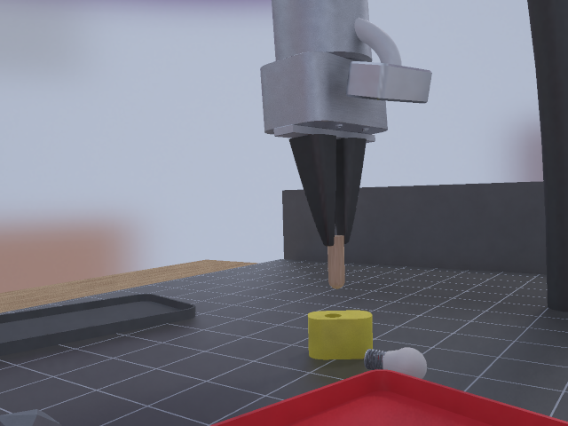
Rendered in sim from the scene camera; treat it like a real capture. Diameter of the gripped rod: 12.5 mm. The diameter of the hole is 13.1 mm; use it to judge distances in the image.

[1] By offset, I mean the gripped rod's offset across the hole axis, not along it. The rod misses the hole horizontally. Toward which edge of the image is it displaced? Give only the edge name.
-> right
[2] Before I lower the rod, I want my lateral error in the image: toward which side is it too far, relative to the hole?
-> The right.
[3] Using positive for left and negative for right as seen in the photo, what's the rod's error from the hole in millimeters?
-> -3.4 mm
